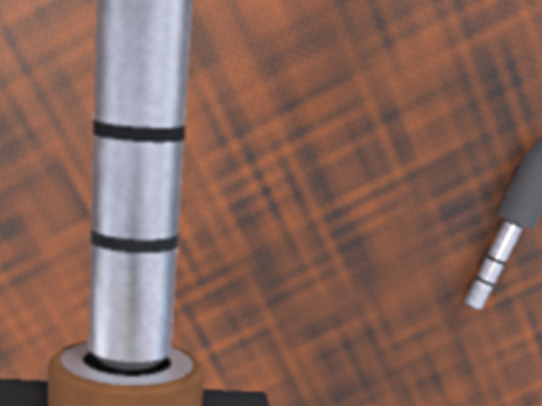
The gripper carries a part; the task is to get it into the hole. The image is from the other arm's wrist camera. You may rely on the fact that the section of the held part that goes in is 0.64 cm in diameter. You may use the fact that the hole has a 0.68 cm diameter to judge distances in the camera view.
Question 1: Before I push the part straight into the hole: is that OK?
Yes. It's lined up and straight, so guide it straight in.
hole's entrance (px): (127, 361)
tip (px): (129, 359)
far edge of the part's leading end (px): (129, 350)
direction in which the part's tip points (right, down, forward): [-0.07, 0.91, 0.40]
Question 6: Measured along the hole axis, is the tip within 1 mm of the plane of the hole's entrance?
yes
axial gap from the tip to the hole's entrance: 0 mm
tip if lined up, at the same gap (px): (127, 359)
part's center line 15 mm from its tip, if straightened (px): (137, 158)
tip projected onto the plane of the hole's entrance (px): (129, 361)
